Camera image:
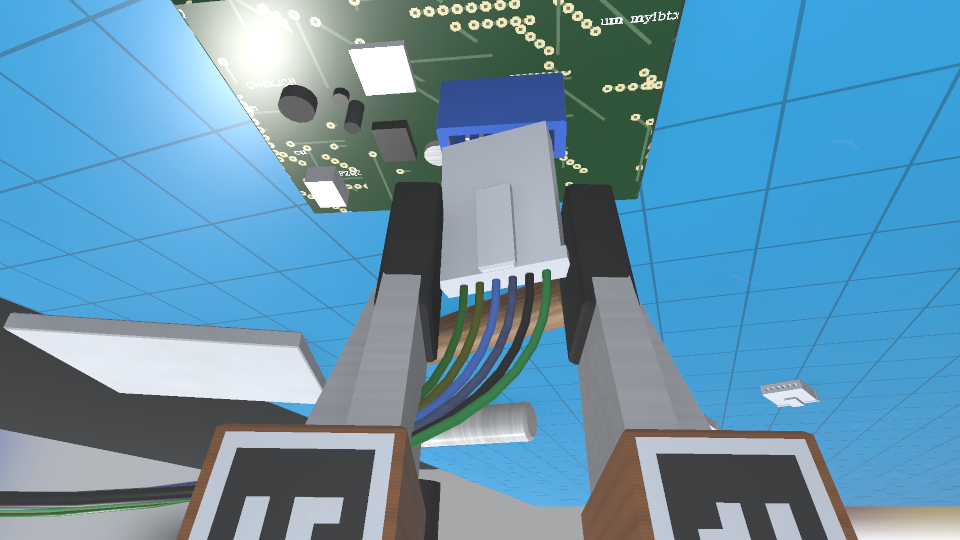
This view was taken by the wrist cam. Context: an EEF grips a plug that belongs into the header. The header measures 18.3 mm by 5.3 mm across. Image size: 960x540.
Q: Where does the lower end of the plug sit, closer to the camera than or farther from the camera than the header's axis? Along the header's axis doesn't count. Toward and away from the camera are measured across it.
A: closer
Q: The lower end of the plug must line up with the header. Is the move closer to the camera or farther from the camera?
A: farther
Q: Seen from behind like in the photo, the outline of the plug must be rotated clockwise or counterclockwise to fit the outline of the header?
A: clockwise
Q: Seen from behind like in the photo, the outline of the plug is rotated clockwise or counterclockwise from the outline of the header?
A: counterclockwise
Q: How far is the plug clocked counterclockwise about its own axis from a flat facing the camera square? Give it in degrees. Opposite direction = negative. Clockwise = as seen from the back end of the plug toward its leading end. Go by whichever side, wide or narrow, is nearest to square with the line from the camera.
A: 14.7
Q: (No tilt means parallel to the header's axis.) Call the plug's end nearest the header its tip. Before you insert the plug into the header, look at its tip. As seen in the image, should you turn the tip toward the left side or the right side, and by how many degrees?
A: The right side, 3.3 degrees
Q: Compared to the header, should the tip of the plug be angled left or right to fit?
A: Right.
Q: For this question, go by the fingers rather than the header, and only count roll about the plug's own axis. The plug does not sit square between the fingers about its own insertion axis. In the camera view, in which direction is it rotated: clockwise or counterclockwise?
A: Counterclockwise
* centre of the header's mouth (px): [502, 143]
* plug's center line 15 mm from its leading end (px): [500, 214]
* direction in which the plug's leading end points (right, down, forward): [-0.03, -0.87, 0.50]
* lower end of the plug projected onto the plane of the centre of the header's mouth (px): [496, 135]
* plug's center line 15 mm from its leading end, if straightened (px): [495, 215]
